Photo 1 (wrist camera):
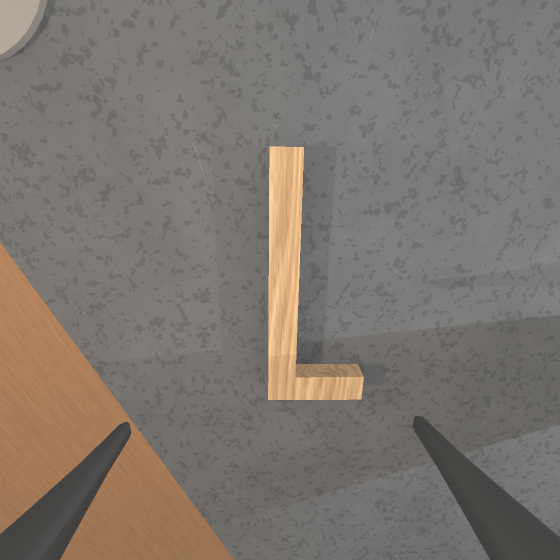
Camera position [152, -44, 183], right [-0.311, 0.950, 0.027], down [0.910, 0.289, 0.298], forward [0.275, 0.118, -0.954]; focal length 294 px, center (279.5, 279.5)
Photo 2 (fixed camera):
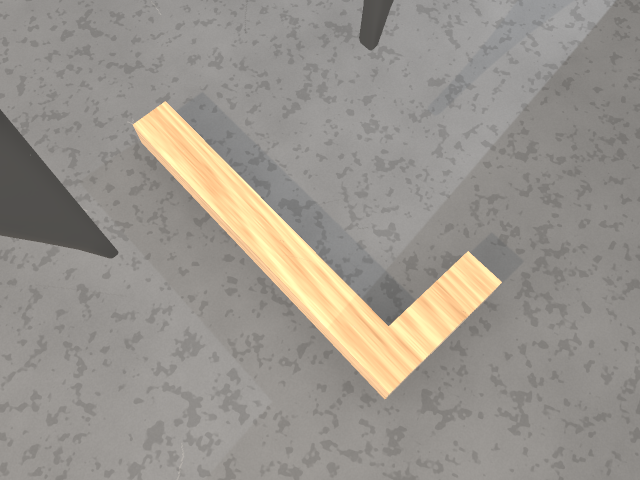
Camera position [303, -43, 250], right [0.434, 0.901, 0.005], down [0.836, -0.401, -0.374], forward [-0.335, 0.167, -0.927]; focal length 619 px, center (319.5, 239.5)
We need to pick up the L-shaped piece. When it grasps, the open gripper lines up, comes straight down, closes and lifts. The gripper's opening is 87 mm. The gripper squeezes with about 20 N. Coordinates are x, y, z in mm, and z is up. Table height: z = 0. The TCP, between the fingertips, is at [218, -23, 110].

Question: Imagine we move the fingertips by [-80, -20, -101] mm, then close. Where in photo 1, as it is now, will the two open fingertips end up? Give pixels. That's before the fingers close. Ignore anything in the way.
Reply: [202, 164] and [359, 165]

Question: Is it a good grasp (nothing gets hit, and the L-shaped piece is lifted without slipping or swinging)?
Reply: Yes

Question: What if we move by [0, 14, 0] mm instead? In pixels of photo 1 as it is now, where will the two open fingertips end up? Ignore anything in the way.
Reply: [177, 438] and [454, 432]

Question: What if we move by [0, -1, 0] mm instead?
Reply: [128, 427] and [411, 421]

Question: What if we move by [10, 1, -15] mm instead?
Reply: [147, 415] and [384, 410]

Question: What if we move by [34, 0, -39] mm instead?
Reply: [156, 419] and [343, 415]
